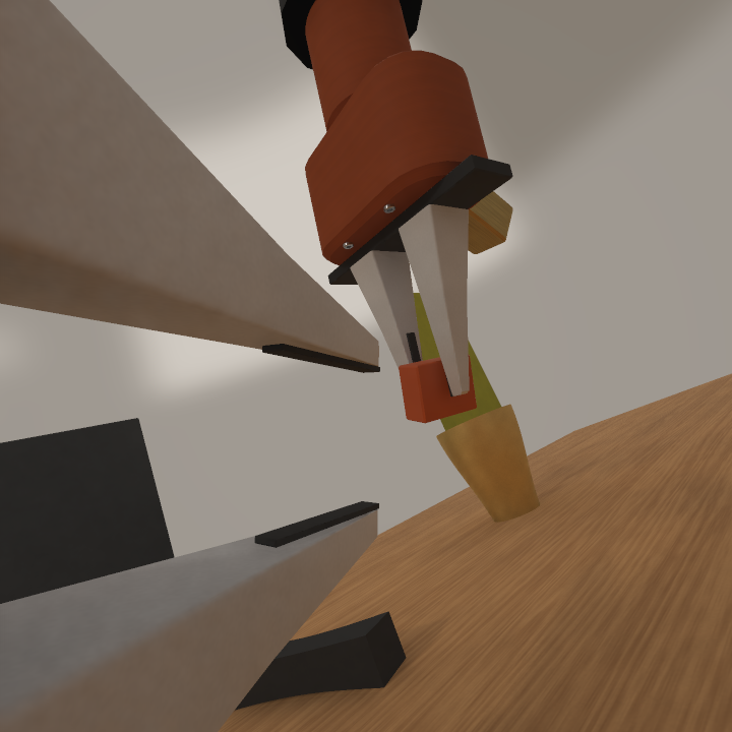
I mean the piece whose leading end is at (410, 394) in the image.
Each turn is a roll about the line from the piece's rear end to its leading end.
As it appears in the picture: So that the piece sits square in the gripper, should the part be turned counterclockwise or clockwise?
Counterclockwise
